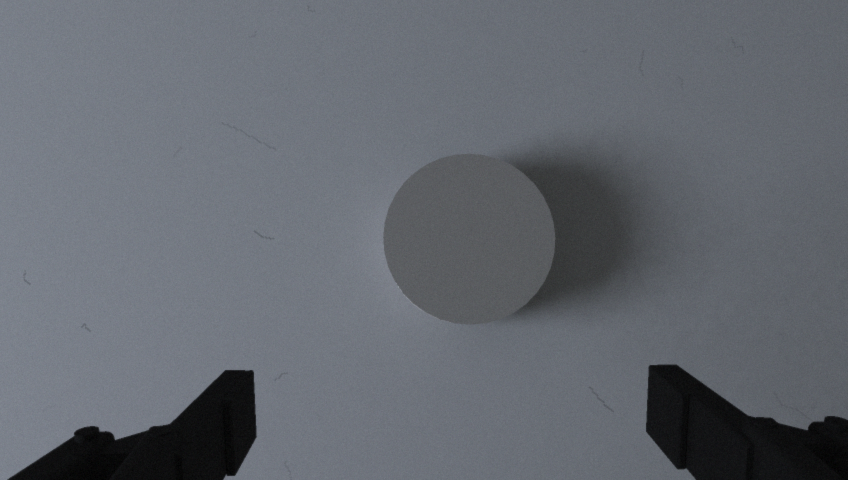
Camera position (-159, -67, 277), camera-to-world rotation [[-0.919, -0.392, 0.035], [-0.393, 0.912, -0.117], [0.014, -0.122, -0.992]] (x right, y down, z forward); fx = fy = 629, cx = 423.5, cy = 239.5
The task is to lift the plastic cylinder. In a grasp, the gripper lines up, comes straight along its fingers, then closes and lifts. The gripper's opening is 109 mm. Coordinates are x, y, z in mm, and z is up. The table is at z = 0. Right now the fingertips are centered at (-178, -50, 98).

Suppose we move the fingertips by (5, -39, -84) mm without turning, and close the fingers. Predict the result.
It's held firmly, and lifts cleanly.

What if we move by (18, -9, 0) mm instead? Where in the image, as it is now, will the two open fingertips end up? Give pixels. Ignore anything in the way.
(211, 348) and (599, 344)

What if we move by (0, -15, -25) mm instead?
(295, 348) and (634, 343)

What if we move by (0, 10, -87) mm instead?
(298, 397) and (561, 393)
